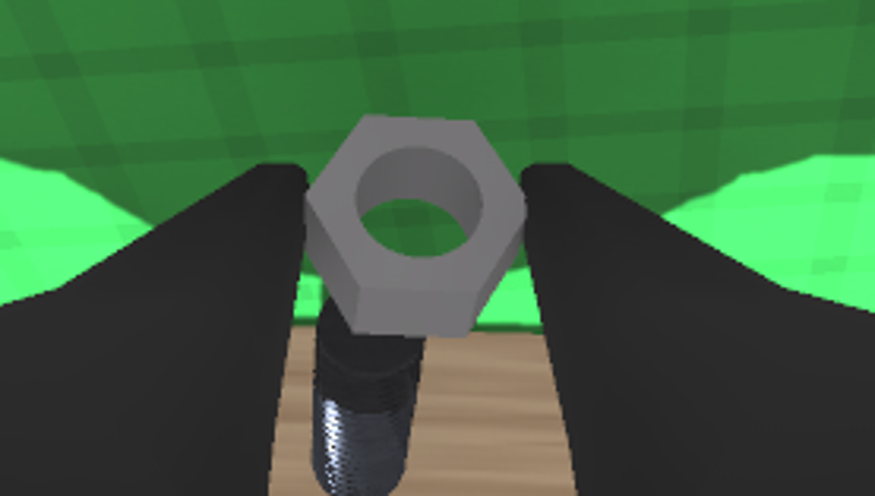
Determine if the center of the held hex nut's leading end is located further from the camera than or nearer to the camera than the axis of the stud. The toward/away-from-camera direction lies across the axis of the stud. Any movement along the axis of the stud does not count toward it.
further

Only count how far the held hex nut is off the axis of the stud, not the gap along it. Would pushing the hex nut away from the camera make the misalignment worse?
Yes

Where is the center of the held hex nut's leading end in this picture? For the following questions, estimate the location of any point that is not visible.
(409, 251)

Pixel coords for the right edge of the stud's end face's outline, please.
(425, 331)

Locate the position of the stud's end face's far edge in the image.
(377, 277)

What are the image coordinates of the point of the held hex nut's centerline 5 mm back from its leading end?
(415, 222)

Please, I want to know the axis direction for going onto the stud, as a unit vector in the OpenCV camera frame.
[-0.06, 0.61, 0.79]

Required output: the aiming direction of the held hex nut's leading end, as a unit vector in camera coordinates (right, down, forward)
[-0.08, 0.58, 0.81]

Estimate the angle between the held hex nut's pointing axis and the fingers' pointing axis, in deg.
48 degrees

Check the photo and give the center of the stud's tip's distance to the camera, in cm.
14.0 cm

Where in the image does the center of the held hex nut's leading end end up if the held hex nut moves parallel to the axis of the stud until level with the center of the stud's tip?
(403, 297)
